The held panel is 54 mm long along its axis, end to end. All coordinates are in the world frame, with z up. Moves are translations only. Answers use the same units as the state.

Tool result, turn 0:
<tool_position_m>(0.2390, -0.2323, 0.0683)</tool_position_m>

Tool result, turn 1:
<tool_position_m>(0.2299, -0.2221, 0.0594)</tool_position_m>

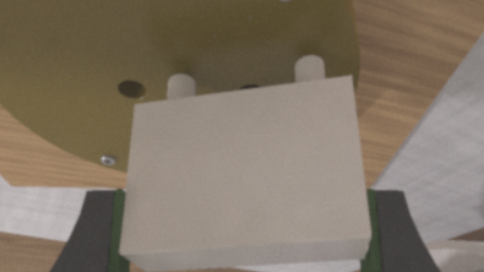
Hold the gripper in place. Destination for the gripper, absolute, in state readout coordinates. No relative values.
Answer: (0.2299, -0.2221, 0.0594)

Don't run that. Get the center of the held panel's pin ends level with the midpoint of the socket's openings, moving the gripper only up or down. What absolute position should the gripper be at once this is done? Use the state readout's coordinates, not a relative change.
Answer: (0.2299, -0.2221, 0.0568)

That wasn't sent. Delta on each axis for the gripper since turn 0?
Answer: (-0.0091, 0.0102, -0.0089)
